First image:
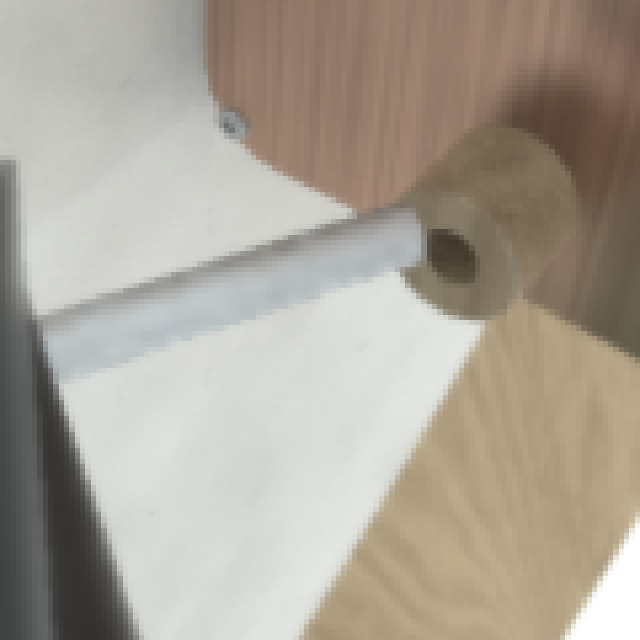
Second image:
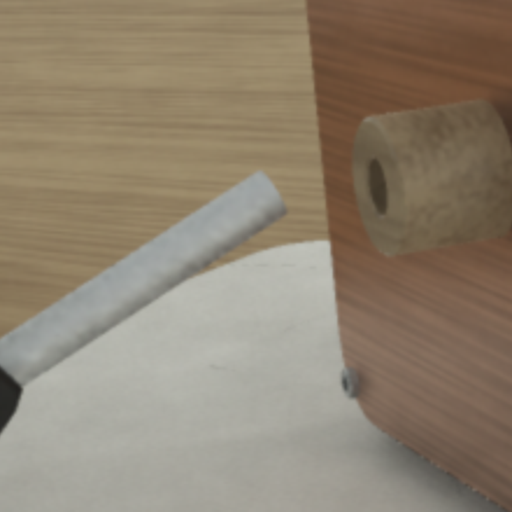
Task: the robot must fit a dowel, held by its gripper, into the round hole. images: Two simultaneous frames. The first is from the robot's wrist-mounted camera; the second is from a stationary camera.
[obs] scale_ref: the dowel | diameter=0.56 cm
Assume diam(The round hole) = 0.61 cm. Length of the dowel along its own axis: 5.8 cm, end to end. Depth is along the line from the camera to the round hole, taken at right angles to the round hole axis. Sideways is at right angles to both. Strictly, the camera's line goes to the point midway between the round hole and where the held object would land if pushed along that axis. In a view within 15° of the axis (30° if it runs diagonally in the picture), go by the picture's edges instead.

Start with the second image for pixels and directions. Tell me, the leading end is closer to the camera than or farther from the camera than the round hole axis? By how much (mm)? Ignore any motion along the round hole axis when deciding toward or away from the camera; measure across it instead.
9 mm farther
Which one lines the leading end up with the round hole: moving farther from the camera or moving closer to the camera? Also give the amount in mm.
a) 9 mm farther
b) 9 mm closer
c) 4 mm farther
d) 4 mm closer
b
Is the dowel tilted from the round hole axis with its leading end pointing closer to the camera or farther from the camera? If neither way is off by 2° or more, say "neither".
Closer
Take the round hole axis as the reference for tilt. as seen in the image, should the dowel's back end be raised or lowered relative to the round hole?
it should be raised.
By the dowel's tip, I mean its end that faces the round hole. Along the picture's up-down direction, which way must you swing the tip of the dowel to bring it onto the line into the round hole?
Downward
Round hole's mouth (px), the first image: (448, 258)
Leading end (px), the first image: (406, 233)
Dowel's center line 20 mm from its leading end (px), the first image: (200, 300)
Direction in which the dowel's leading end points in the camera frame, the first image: [0.92, -0.31, 0.25]
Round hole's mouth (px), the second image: (376, 187)
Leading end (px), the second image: (272, 192)
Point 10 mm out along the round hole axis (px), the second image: (286, 201)
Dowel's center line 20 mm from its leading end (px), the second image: (118, 293)
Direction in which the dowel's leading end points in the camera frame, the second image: [0.83, -0.55, 0.12]
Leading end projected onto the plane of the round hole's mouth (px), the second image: (348, 180)
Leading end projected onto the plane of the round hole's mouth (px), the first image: (456, 184)
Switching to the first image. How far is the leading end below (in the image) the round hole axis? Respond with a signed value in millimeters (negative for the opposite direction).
-4
